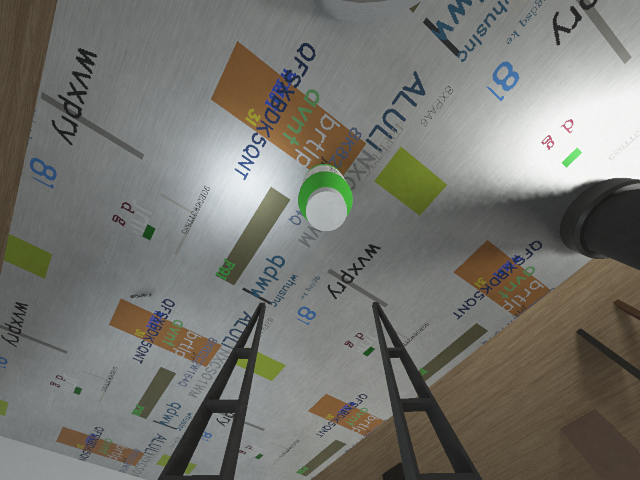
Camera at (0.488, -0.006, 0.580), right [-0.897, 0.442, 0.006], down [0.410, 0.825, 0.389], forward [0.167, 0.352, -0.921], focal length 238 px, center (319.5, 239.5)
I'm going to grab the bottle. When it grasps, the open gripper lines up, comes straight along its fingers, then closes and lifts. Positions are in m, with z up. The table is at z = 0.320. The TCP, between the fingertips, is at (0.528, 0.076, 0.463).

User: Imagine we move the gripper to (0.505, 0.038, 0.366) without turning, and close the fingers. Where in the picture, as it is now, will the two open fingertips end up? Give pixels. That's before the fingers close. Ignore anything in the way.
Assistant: (288, 196) and (358, 195)

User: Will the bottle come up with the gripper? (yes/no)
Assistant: yes
